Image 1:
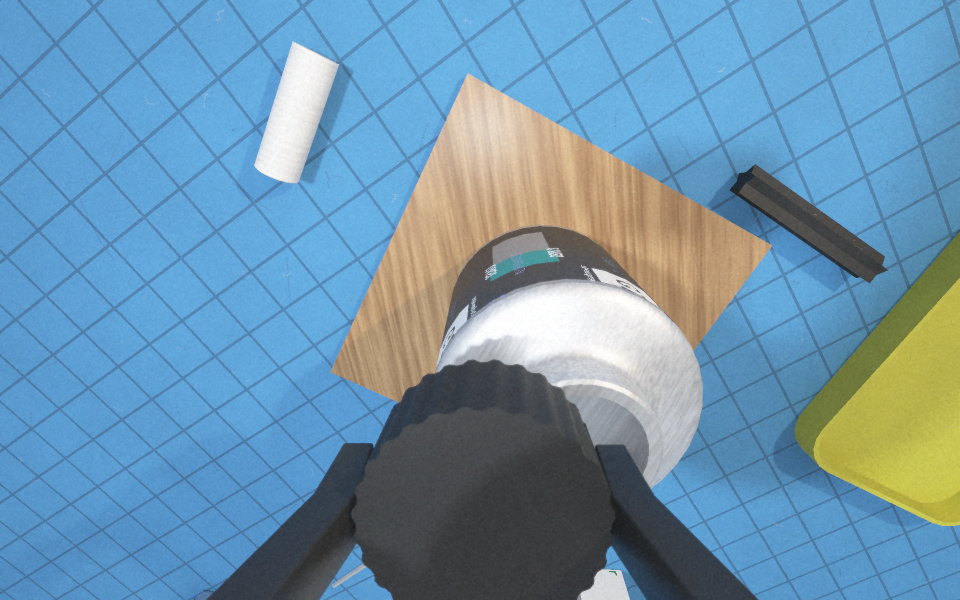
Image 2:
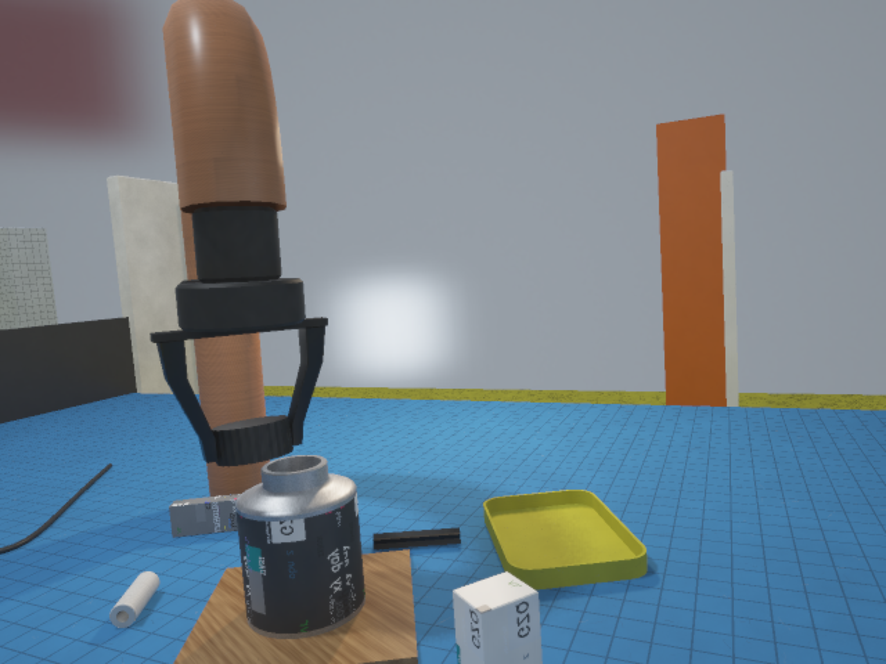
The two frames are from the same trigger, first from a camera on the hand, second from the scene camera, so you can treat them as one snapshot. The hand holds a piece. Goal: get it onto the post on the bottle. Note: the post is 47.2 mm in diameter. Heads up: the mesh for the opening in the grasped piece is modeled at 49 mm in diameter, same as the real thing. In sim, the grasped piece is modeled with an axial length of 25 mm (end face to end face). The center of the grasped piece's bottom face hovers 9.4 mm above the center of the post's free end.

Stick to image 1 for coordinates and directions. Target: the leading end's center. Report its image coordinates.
(485,458)

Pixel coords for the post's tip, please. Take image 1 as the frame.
(577,456)

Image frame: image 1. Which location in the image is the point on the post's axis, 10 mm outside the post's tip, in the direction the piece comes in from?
(584,482)

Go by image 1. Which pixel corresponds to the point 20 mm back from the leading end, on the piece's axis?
(482,511)

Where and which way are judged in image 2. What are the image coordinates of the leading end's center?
(255,456)

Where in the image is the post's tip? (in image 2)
(294,464)

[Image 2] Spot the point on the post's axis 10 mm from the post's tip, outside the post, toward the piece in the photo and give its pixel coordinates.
(293,450)

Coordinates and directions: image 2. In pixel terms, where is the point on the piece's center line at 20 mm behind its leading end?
(251,429)

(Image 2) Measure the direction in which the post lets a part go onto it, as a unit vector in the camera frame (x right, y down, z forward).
[0.07, 0.99, 0.09]

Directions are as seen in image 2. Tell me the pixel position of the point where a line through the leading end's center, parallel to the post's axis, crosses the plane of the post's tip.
(256,469)

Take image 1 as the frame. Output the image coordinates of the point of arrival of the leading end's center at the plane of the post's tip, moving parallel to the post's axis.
(485,435)

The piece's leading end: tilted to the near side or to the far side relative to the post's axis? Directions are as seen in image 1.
far side

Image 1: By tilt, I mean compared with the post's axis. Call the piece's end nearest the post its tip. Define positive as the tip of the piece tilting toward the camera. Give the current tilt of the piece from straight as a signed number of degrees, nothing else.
-6

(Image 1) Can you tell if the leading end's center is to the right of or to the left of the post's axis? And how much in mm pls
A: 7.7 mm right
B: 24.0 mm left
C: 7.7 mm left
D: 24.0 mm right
B

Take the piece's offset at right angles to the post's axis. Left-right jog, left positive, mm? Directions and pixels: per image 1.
-24.0 mm

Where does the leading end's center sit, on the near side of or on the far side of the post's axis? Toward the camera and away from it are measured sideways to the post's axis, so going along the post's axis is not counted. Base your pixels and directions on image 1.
near side

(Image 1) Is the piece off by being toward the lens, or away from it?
Toward the lens, 10.3 mm.
